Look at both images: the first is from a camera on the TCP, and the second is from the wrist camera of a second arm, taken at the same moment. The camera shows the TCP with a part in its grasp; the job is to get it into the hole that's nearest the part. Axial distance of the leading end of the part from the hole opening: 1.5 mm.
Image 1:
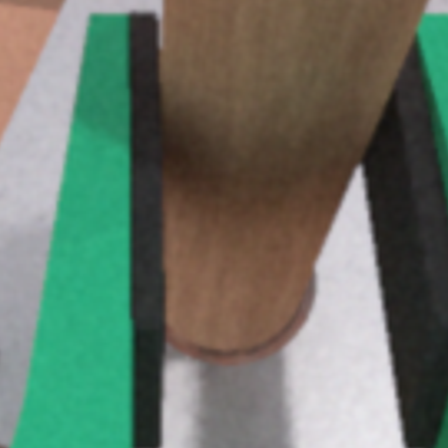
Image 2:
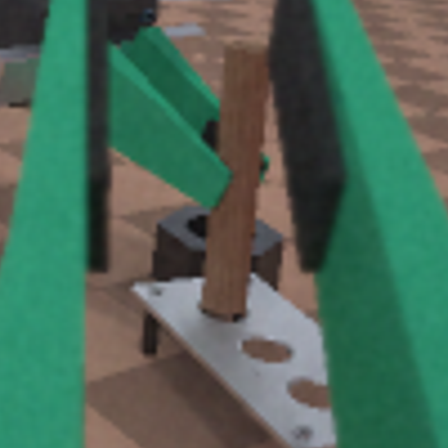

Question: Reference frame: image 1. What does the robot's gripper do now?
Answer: Swing the part's rear end 2.1 degrees further from the camera, pivoting on its tip. Then guide it straight in.
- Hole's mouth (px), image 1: (226, 276)
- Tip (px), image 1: (225, 272)
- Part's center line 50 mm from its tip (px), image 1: (284, 22)
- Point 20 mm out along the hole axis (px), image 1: (243, 194)
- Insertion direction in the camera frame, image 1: [0.00, 0.43, 0.90]
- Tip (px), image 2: (223, 304)
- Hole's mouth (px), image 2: (223, 309)
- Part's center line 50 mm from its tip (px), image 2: (240, 139)
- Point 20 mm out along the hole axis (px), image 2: (231, 245)
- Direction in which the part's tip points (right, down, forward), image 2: [-0.07, 0.98, 0.16]
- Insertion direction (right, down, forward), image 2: [-0.10, 0.98, 0.19]
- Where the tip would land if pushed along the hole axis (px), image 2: (223, 309)
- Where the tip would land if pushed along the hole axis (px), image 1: (224, 277)
